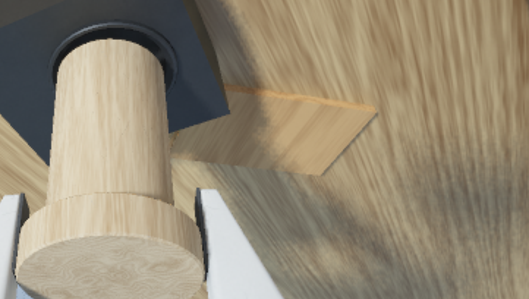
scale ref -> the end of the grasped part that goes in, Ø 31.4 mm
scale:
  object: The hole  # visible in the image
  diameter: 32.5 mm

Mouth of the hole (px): x=113, y=76
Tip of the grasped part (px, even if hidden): x=110, y=76
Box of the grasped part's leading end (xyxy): [64, 40, 156, 107]
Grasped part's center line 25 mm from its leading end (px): x=110, y=140
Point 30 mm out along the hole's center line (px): x=118, y=154
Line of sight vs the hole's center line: 44 degrees
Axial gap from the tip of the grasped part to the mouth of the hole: 0.8 mm
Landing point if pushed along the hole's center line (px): x=110, y=74
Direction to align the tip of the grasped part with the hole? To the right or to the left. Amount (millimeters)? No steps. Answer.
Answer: Right, 0.7 mm
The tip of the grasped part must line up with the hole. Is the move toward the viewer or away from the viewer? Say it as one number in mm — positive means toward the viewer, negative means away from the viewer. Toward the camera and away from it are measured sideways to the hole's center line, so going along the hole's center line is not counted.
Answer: -1.0
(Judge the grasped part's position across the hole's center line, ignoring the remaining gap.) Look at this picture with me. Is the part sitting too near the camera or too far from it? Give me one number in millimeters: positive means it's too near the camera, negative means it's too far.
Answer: +1.0 mm
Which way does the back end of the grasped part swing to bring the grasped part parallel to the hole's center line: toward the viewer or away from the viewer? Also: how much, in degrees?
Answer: 0 degrees
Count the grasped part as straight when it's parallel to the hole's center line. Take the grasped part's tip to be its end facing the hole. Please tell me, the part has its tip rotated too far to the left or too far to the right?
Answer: Too far to the right.
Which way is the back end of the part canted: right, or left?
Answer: It's canted left.
